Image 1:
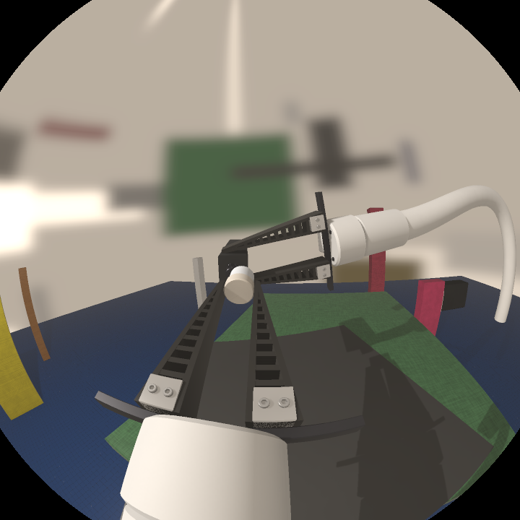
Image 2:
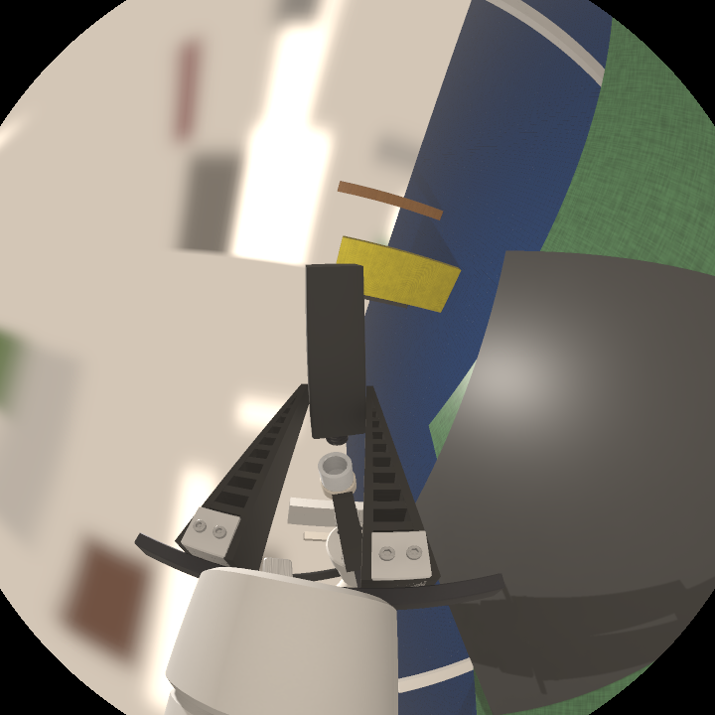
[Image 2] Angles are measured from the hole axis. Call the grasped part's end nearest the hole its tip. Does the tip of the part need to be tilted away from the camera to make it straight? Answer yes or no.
yes
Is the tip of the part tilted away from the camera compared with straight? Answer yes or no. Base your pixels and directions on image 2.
no
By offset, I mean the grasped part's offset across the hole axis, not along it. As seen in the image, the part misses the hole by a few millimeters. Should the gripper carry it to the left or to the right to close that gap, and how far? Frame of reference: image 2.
To the left, 4.8 mm
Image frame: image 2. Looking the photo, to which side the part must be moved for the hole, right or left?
Left
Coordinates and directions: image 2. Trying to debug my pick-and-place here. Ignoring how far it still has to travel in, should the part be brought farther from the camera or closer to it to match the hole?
Closer
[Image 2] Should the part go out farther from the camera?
No
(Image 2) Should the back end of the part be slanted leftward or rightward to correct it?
It should be slanted leftward.
